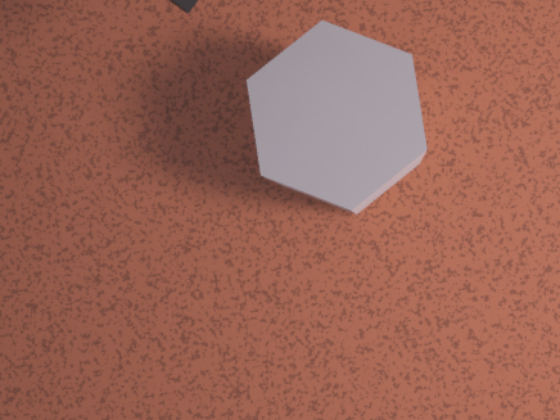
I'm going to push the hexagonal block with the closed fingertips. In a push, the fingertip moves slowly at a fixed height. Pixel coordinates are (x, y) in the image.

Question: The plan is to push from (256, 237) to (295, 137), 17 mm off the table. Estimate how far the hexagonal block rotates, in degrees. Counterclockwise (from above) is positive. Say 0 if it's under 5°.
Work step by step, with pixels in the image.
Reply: In the image, it goes mostly up.
The center of mass is at (340, 126).
The push's line passes left of the center of mass.
Pushing up, left of the center of mass, turns it clockwise.
Answer: -22
